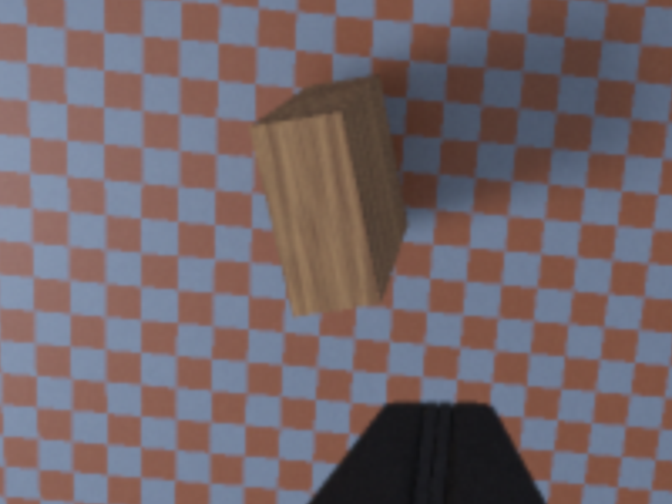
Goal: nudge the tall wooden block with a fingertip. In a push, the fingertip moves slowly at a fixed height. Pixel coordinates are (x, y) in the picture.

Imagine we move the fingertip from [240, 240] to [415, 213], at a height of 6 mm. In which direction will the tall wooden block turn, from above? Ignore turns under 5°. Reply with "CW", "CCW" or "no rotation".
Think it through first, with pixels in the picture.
In the picture, it goes mostly right.
The center of mass is at [340, 183]. Projected to the push's height, it's at [356, 160].
The push's line passes below the center of mass.
Pushing right, below the center of mass, turns it counterclockwise.
Answer: CCW
